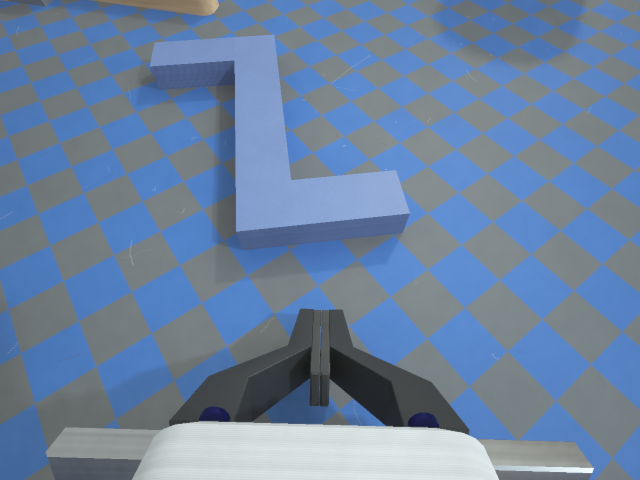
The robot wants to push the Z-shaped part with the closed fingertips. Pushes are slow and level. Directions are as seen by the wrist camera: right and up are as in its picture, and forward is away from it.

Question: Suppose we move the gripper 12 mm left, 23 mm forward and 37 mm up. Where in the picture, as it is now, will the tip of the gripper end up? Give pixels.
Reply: [289, 209]

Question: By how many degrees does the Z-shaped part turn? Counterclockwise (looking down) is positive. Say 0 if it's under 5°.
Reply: 0

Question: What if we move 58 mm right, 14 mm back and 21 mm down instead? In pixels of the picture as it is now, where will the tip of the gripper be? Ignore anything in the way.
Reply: [538, 415]
